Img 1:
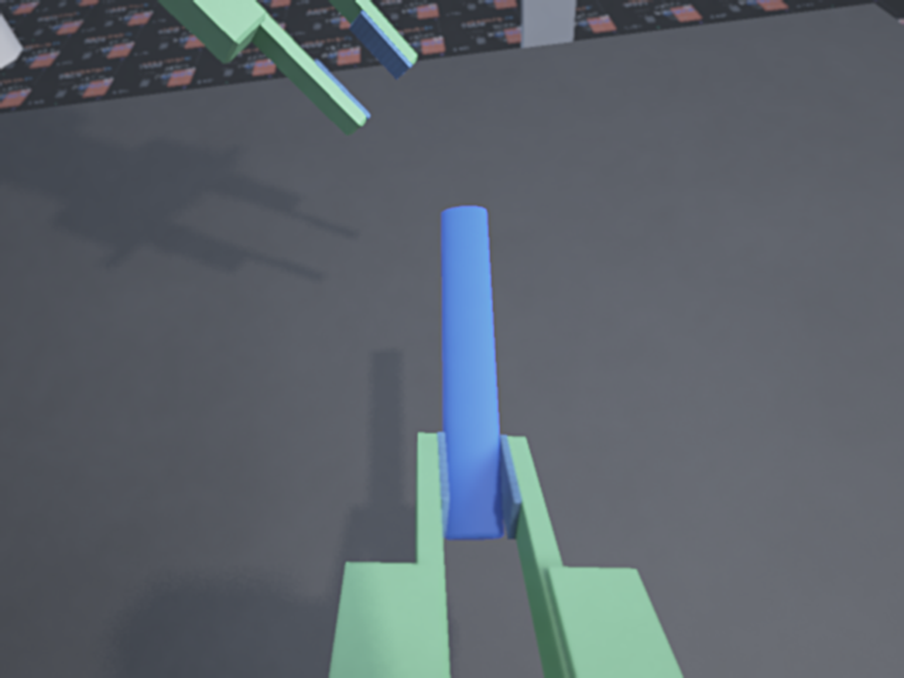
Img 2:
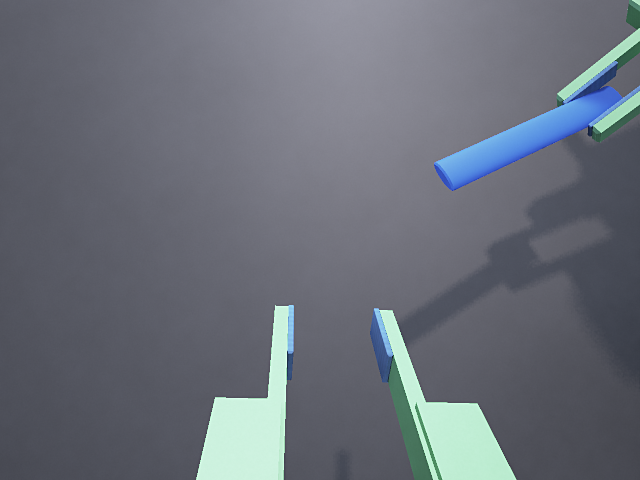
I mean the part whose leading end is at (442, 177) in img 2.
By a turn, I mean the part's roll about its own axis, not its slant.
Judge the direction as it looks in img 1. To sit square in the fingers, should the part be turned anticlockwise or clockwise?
Clockwise
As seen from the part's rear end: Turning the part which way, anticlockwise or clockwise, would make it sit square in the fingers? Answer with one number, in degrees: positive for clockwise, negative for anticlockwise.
+10
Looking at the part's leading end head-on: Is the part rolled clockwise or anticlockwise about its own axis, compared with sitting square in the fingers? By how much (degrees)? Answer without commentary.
Clockwise, 10°
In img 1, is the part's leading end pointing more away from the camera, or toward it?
Away
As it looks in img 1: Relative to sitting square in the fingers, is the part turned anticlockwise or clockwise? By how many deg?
Anticlockwise, 10°
